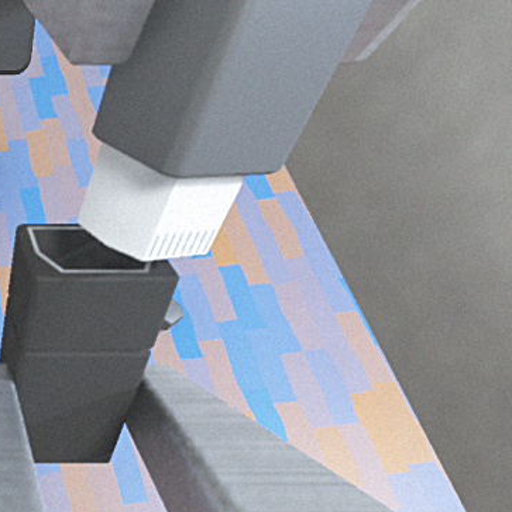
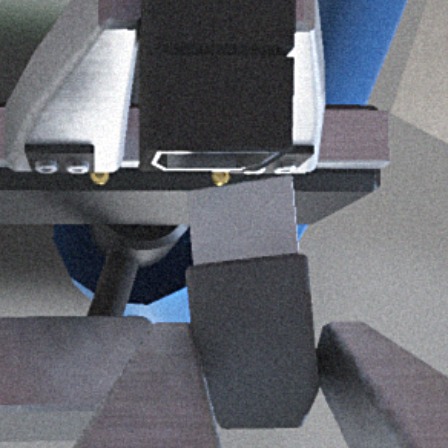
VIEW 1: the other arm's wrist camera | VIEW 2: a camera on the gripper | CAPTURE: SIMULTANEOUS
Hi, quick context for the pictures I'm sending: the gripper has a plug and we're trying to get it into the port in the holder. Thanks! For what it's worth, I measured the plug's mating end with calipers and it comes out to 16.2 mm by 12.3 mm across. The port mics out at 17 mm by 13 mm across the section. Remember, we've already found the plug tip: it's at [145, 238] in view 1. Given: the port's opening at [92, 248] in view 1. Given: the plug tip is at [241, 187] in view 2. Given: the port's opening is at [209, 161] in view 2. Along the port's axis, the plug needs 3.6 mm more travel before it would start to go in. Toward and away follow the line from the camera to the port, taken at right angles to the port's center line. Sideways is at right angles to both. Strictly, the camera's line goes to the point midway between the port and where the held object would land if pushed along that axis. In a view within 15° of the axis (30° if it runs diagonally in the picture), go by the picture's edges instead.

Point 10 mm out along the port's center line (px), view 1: [107, 186]
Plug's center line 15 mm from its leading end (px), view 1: [189, 131]
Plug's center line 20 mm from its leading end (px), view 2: [252, 307]
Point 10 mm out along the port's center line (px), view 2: [208, 224]
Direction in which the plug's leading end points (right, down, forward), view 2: [-0.11, -0.99, -0.06]
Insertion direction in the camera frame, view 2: [0.00, -1.00, -0.08]
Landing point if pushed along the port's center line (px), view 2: [242, 165]
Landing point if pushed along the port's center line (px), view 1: [139, 259]
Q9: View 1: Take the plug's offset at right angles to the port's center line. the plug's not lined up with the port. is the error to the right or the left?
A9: to the right
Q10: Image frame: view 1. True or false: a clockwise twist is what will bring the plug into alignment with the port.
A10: True
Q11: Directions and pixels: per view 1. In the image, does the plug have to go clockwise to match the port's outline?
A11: Yes.
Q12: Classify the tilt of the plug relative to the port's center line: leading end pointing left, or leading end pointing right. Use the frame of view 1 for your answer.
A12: Left
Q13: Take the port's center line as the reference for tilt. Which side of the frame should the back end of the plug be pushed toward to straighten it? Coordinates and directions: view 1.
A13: Left
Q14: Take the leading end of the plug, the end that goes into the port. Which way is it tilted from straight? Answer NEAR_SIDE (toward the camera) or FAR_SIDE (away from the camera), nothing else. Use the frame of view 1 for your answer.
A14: NEAR_SIDE
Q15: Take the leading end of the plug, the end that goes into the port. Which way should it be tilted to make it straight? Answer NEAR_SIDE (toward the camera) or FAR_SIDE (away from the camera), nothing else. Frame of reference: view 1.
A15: FAR_SIDE
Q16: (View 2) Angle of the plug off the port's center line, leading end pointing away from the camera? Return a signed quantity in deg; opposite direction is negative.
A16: 0
